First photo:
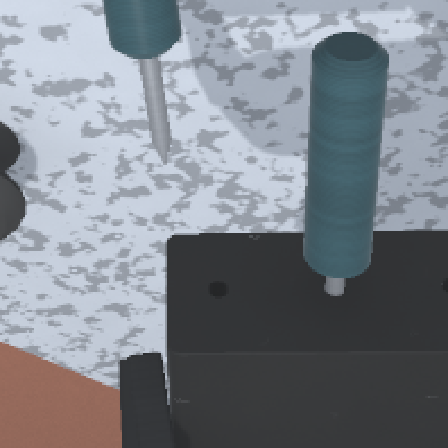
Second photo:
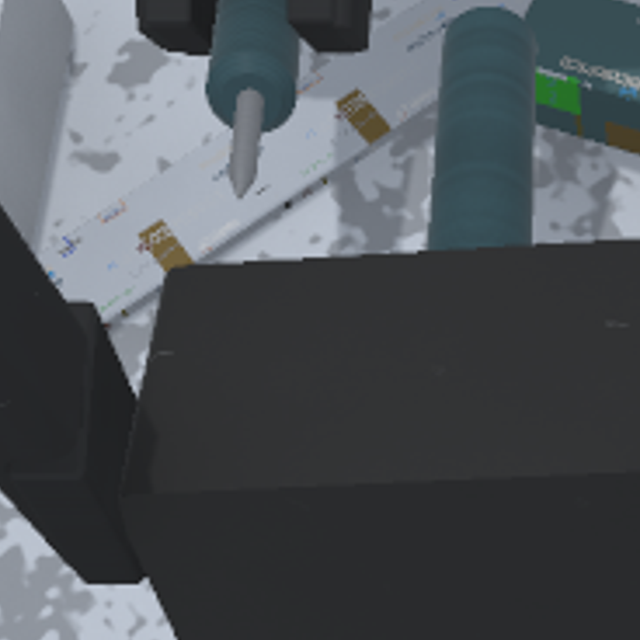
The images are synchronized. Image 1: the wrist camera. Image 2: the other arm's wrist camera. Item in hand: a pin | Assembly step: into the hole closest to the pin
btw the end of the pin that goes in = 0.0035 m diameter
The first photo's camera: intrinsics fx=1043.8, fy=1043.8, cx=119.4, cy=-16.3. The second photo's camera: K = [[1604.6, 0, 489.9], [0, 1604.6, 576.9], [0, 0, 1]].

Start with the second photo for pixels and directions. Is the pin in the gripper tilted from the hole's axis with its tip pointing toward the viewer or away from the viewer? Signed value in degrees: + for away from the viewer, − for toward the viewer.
-9
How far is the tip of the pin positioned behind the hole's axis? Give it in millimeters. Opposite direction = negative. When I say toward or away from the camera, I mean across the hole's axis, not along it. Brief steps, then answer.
The second photo: tip at (239, 198), hole at (280, 357)
The first photo: tip at (165, 164), hole at (218, 289)
Let g be the gap along the axis, d the offset away from the second photo's camera, and s the offset to the right in the second photo
s ≈ -7.7 mm
In the second photo it looks 18.5 mm out along the axis: 0.73 g - 0.68 d - 0.02 s = 18.5
In the first photo it looks 21.0 mm out along the axis: 0.67 g + 0.7 d + 0.27 s = 21.0
Solving: g = 29.5 mm, d = 4.7 mm
Final answer: 4.7
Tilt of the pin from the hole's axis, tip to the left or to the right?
Right
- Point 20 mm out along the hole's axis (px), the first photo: (217, 211)
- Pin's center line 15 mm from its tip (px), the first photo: (153, 90)
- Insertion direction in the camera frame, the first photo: [0.06, 0.85, 0.53]
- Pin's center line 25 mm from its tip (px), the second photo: (251, 95)
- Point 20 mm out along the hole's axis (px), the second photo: (298, 234)
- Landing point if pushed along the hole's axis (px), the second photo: (207, 374)
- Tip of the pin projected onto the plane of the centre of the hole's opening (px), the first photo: (171, 281)
